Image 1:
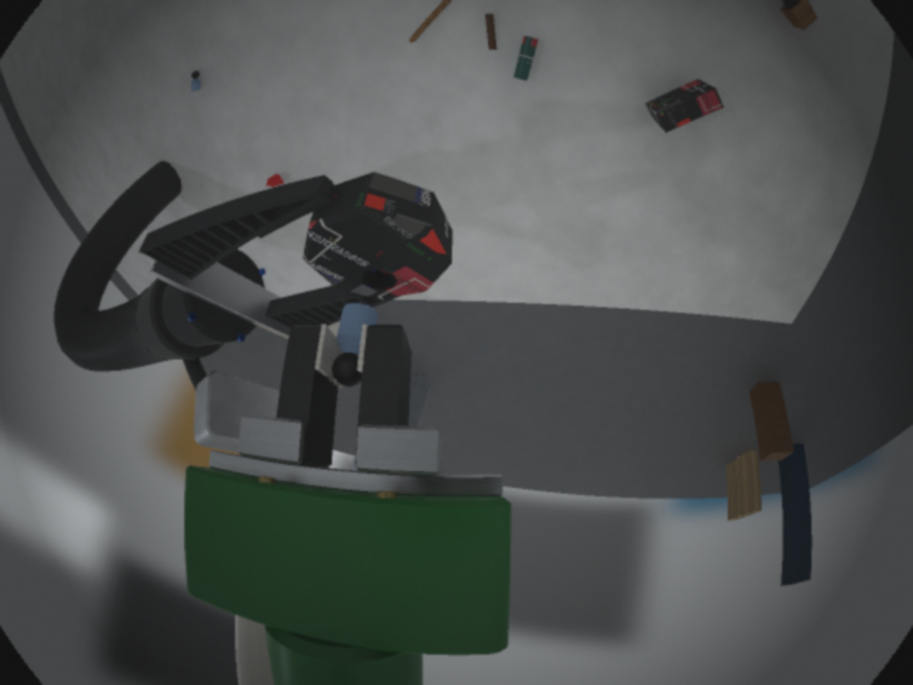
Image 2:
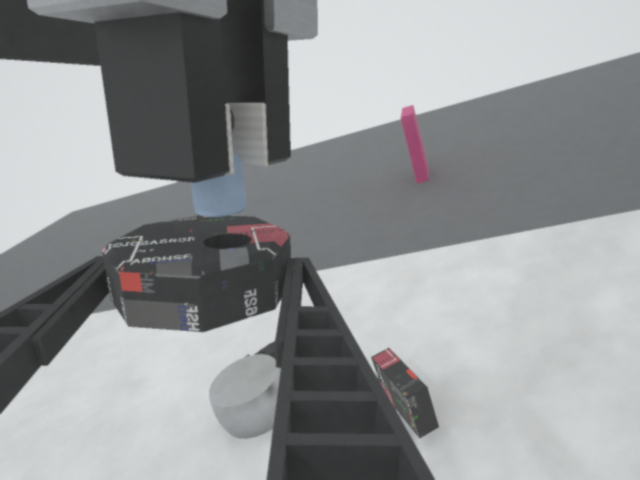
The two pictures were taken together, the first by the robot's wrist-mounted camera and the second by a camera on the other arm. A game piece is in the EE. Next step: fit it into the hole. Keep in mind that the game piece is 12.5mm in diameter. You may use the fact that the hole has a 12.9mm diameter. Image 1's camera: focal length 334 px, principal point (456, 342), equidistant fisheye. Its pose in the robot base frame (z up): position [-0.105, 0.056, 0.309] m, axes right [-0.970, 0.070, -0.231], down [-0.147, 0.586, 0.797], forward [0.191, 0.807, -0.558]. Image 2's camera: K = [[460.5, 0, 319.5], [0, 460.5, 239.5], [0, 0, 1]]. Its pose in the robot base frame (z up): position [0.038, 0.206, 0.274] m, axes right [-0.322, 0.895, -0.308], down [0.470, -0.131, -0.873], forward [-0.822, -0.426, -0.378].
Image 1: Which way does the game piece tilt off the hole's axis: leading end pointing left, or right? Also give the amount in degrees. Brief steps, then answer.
Leading end at (361, 310)
20 mm back along its center line: (349, 366)
If it were straight, that would be at (353, 366)
The difference has a component of 3.6 px left
At about 3.05 px/mm, that's 3.6 / 3.05 = 1.2 mm
Its tail end leans asin(1.2 / 20) = 3° that way, so its leading end points right
Answer: 3° right

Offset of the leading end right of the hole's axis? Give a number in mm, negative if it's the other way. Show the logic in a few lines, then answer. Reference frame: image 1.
Leading end at (361, 310), hole at (379, 280)
Gap along the axis ≈ 10.2 mm
Pushed straight in, it lands at (365, 285)
Its miss has a component of 12.7 px left
Scale that way ≈ 2.8 px/mm
Offset = 12.7 / 2.8 = 4.5 mm
Answer: -4.5

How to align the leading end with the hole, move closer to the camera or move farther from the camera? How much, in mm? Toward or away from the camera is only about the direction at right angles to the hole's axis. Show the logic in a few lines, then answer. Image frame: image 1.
Image 1: leading end at (361, 310), hole at (379, 280)
Image 2: leading end at (221, 209), hole at (227, 240)
Let g be the gap along the axis, d the offset away from image 1's camera, and s the offset to the right in image 1
s ≈ -4.5 mm
In image 1 it looks 11.3 mm out along the axis: 0.85 g + 0.52 d + 0.01 s = 11.3
In image 2 it looks 7.7 mm out along the axis: 0.95 g - 0.25 d + 0.17 s = 7.7
Solving: g = 10.2 mm, d = 5.1 mm
Answer: 5.1 mm closer

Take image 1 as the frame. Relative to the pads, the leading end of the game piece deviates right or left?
Right

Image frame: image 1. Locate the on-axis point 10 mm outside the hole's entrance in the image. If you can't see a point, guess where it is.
(375, 305)

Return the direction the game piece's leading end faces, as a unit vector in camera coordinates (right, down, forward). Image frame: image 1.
[0.09, -0.92, 0.37]

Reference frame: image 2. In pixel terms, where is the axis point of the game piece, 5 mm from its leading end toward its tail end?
(218, 189)

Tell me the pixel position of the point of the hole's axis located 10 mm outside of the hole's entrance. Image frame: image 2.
(224, 204)

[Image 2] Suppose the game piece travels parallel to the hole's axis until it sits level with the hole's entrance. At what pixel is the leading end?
(224, 249)
